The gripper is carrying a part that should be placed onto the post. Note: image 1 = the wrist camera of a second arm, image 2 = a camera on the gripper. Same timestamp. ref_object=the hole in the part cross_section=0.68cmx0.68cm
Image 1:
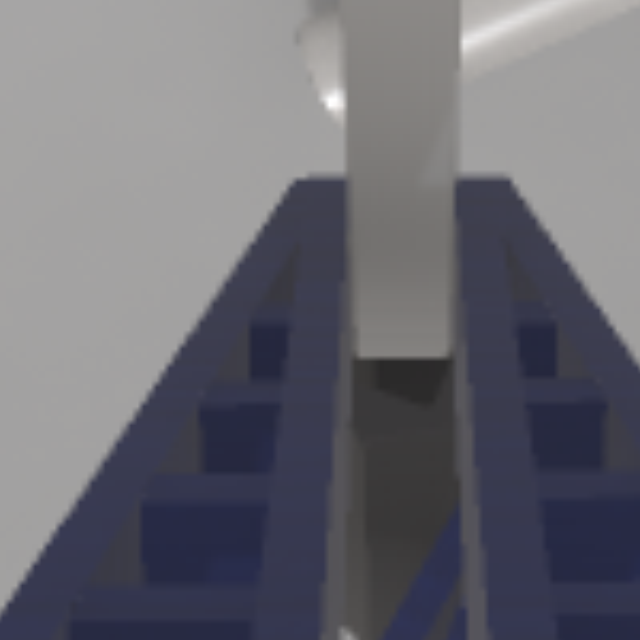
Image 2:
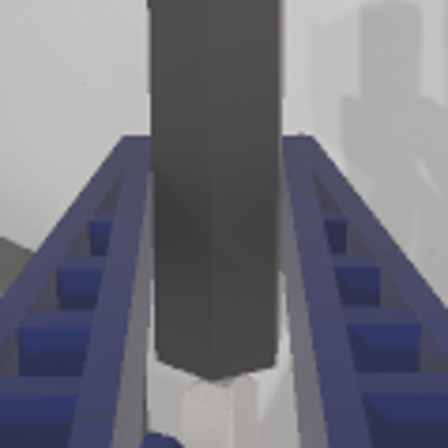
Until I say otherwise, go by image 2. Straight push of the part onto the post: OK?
No. Turn the part 22 degrees clockwise, as seen from its back end. Then slide it straight on.
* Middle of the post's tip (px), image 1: [402, 326]
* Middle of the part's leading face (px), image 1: [402, 350]
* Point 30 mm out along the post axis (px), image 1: [404, 513]
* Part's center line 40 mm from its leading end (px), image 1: [402, 564]
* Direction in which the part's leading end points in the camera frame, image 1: [0.02, -0.52, -0.85]
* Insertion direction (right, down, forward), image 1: [0.01, -0.55, -0.83]
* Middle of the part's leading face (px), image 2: [219, 348]
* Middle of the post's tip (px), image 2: [220, 376]
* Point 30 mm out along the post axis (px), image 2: [212, 118]
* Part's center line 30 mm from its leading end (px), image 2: [217, 82]
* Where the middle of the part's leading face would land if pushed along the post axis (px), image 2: [220, 376]
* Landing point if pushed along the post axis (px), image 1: [402, 325]
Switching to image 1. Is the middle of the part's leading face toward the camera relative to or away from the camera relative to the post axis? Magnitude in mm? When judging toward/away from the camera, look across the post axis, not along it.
0.0 mm
